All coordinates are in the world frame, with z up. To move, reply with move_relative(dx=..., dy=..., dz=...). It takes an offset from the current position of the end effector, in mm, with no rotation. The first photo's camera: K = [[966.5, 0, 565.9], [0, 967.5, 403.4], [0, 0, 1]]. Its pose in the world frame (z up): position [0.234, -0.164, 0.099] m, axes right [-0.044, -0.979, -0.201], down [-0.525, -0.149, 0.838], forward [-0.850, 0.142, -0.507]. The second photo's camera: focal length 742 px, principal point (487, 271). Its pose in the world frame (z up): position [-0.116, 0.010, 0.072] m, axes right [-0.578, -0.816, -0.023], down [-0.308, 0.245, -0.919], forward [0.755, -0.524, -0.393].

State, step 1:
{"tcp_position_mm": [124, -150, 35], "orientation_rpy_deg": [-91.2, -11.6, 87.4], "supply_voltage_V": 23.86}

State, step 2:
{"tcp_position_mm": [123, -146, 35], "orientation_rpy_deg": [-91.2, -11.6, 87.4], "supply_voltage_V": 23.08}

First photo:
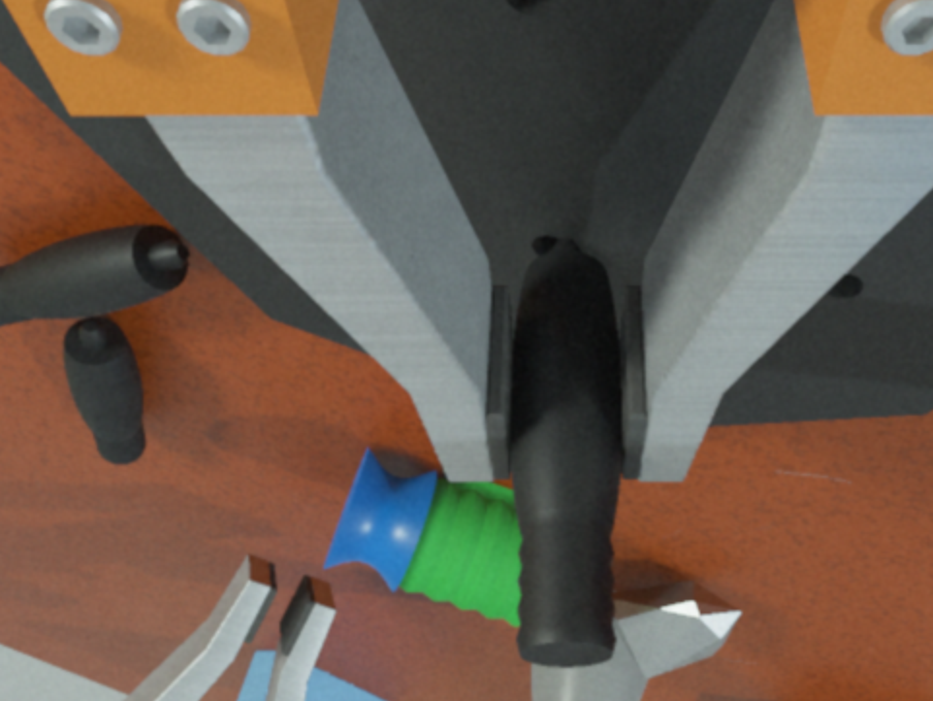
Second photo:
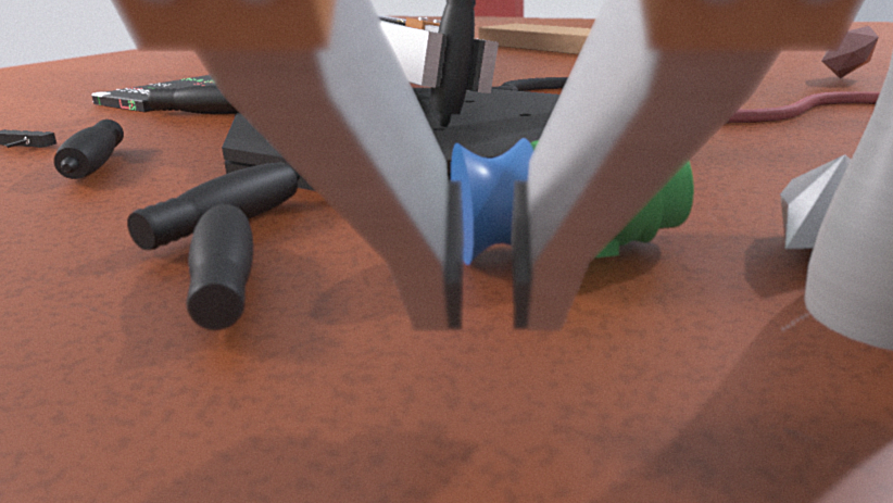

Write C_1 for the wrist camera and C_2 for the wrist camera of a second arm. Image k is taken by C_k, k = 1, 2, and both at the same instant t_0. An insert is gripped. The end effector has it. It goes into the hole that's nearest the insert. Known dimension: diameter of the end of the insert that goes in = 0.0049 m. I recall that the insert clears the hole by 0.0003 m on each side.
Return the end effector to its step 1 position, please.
move_relative(dx=1, dy=-4, dz=0)

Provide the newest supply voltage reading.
23.08 V
